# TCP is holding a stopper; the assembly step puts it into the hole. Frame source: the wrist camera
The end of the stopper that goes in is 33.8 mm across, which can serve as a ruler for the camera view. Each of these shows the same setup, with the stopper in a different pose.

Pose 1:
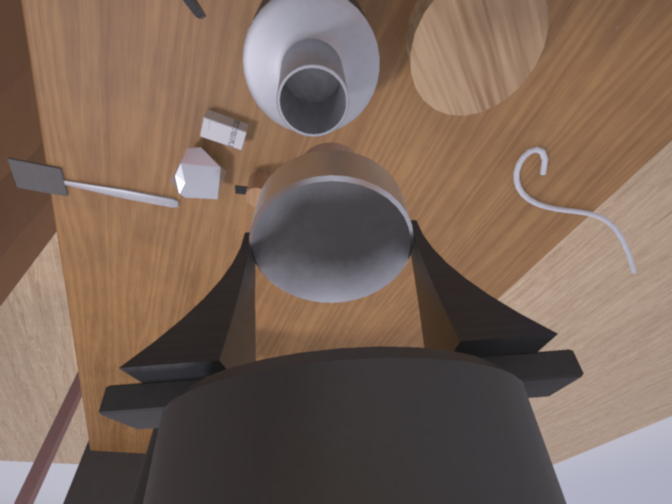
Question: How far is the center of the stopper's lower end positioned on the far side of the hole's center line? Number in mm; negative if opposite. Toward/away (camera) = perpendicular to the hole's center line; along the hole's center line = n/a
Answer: -0.2
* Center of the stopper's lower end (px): (330, 173)
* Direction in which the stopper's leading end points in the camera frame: [-0.02, -0.65, 0.76]

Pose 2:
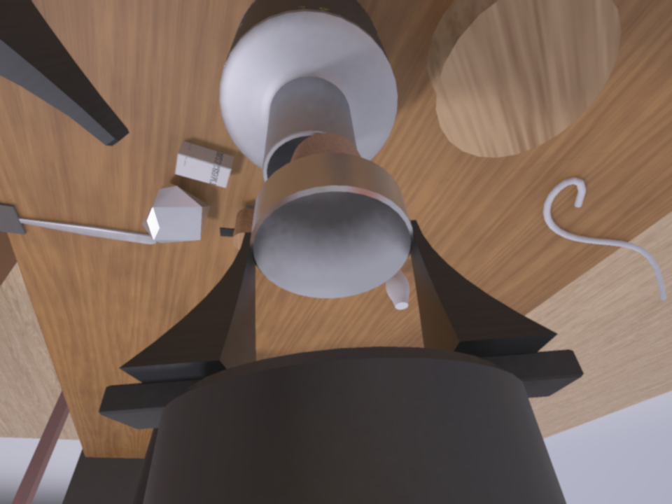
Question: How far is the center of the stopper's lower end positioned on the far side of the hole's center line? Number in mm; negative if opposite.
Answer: -5.4
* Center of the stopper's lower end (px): (326, 163)
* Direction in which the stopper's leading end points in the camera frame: [-0.06, -0.73, 0.68]

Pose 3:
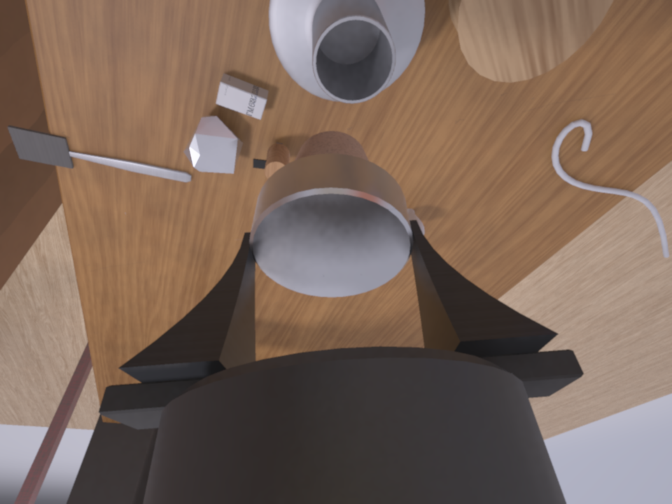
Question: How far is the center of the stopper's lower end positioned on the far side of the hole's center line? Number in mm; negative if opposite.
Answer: 12.0
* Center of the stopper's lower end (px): (331, 161)
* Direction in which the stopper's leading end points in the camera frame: [-0.01, -0.75, 0.66]

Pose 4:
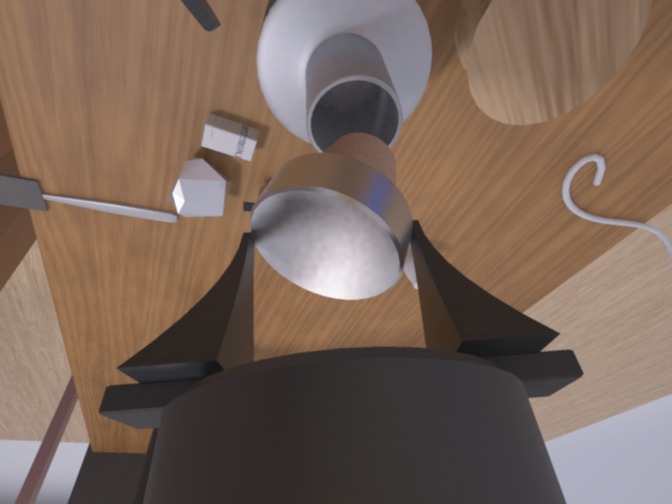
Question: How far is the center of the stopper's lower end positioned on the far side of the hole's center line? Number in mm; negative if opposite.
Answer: 6.2
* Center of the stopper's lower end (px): (362, 163)
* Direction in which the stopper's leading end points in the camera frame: [0.30, -0.72, 0.63]

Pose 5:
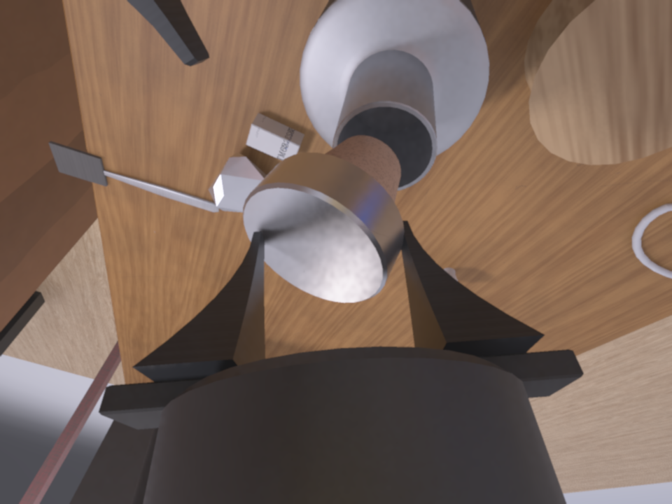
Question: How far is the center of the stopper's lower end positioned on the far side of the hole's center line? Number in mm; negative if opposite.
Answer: 4.5
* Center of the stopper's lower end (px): (367, 167)
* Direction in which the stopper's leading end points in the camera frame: [0.43, -0.68, 0.59]
